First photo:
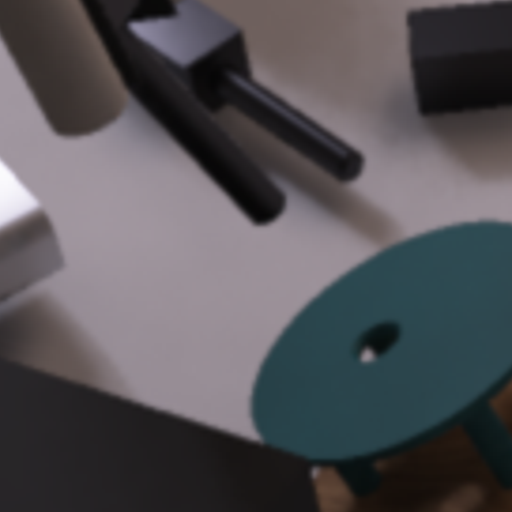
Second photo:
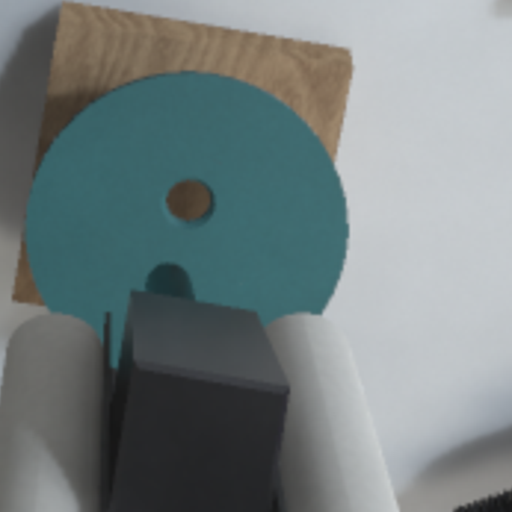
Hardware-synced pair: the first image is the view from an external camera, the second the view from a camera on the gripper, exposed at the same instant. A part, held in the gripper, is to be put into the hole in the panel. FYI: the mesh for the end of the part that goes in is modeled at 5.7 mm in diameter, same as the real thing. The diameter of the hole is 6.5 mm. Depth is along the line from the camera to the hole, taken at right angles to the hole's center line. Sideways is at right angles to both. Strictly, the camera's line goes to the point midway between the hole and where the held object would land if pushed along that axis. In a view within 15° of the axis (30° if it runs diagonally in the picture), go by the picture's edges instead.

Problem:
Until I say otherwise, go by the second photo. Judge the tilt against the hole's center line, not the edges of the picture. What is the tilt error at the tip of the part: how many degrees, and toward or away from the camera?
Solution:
11.3° away from the camera

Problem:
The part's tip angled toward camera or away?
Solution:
away

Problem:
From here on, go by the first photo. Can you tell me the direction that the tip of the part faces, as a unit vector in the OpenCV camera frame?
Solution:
[0.57, 0.65, 0.51]

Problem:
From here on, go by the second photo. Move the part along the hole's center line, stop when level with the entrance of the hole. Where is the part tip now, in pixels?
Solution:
x=161, y=207

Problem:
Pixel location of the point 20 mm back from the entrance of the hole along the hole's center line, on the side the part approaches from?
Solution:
x=196, y=259

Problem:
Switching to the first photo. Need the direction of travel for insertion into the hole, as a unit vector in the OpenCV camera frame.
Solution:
[0.40, 0.69, 0.60]

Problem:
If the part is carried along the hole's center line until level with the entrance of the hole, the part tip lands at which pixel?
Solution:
x=371, y=359

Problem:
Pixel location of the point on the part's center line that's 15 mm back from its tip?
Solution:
x=197, y=132

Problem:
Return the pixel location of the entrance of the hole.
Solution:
x=376, y=341

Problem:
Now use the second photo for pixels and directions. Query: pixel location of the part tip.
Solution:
x=168, y=284

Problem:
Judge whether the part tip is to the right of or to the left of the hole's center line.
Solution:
left

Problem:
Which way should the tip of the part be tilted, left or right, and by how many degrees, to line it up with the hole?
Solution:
Right, 1.6 degrees

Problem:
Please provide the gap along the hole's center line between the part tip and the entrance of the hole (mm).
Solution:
26.3

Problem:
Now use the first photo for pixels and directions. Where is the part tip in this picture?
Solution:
x=274, y=214

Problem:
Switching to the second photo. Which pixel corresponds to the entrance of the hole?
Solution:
x=188, y=203

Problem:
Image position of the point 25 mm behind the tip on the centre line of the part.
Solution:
x=178, y=340
